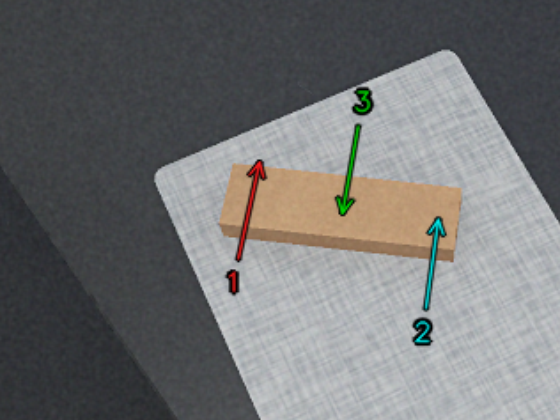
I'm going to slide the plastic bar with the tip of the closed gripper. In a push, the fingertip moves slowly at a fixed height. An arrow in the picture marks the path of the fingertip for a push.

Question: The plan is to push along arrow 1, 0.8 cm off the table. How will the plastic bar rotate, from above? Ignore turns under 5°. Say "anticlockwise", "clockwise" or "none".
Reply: clockwise
